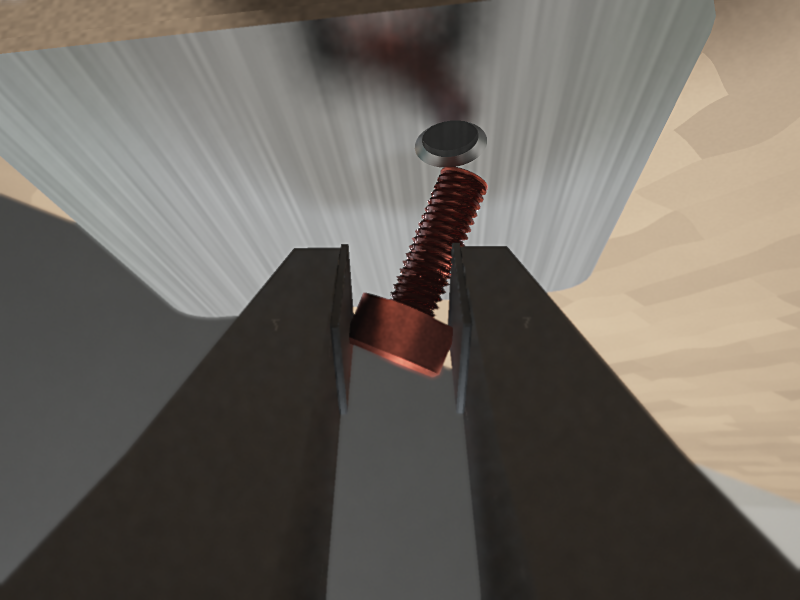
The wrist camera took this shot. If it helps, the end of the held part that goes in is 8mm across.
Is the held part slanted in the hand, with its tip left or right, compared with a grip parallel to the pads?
Right
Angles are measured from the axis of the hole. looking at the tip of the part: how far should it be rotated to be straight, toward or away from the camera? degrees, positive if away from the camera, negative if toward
+14°
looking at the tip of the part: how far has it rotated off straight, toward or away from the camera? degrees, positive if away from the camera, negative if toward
-14°
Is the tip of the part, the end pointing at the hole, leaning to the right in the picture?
Yes
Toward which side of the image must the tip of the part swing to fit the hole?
Left
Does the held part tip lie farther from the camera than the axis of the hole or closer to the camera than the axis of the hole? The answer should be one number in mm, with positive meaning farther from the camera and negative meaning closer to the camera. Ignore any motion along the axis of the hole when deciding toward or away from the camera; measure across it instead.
0
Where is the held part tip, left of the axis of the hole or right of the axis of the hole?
Right
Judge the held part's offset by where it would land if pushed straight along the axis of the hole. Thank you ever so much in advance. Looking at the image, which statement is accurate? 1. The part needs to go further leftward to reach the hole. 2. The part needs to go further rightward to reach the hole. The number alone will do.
1
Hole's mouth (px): (450, 145)
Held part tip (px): (464, 178)
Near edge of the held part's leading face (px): (461, 167)
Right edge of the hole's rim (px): (479, 141)
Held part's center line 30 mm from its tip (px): (390, 359)
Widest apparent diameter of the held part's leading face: 50 px
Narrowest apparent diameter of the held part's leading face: 17 px
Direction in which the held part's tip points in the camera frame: [0.38, -0.92, 0.09]
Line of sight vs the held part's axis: 71 degrees
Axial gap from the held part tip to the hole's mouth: 6 mm
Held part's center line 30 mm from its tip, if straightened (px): (485, 365)
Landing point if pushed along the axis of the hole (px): (461, 145)
